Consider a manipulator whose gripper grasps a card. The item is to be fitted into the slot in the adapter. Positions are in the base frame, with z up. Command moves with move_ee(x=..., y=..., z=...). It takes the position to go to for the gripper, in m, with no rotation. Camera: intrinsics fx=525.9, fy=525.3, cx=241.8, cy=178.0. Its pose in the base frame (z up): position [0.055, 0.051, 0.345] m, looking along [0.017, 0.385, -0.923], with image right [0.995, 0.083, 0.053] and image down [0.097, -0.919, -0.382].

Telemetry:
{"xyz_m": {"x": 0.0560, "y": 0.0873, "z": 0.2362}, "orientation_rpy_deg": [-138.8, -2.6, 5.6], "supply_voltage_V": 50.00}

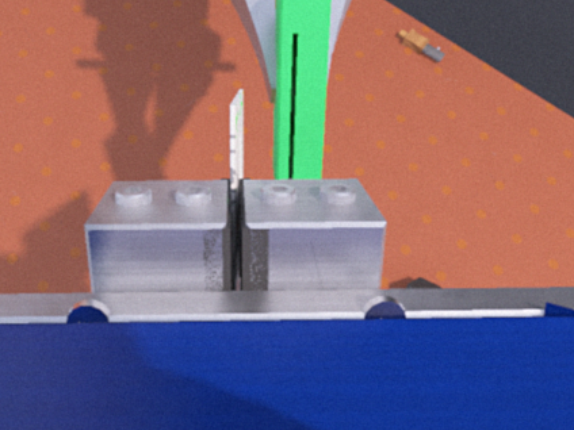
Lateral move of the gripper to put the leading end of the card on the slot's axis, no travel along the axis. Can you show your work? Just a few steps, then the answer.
Now at {"x": 0.0560, "y": 0.0873, "z": 0.2362}
Move by {"x": 0.0160, "y": 0.0115, "z": 0.0116}
x: 0.0560 + 0.0160 = 0.0720
y: 0.0873 + 0.0115 = 0.0988
z: 0.2362 + 0.0116 = 0.2478
=> move_ee(x=0.0720, y=0.0988, z=0.2478)
